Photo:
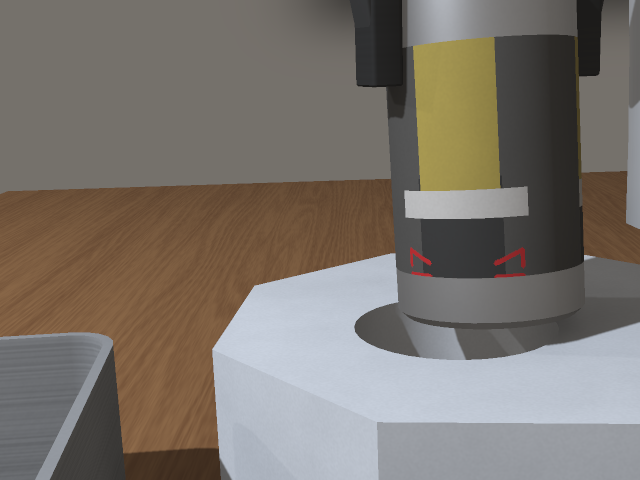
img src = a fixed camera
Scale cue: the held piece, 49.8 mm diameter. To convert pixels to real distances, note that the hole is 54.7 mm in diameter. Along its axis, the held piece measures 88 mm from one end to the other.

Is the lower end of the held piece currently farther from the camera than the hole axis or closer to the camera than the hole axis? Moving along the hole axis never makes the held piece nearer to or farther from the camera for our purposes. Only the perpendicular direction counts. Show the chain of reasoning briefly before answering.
Leading end at [490, 309], hole at [454, 325]
Gap along the axis ≈ 3.4 mm
Pushed straight in, it lands at [490, 321]
Its miss has a component of 4.1 px farther from the camera
Scale that way ≈ 1.12 px/mm
Offset = 4.1 / 1.12 = 3.7 mm
Final answer: farther
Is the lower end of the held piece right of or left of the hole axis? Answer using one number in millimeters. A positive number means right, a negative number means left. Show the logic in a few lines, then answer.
Leading end at [490, 309], hole at [454, 325]
Gap along the axis ≈ 3.4 mm
Pushed straight in, it lands at [490, 321]
Its miss has a component of 35.4 px right
Scale that way ≈ 3.72 px/mm
Offset = 35.4 / 3.72 = 9.5 mm
Final answer: 9.5
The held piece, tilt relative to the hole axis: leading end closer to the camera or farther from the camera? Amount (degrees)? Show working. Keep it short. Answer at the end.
If it were straight, the held piece would be seen about 73° from end-on
It's seen about 78° from end-on
Its back end leans 78 - 73 = 5° farther from the camera, so its leading end points closer to the camera
Final answer: 5 degrees closer
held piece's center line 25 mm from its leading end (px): [486, 218]
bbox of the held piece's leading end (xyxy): [406, 293, 577, 329]
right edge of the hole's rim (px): [558, 326]
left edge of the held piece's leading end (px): [406, 312]
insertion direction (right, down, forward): [0.04, 0.98, 0.21]
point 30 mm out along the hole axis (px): [454, 216]
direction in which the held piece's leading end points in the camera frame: [0.07, 0.99, 0.12]
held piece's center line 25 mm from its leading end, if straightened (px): [490, 219]
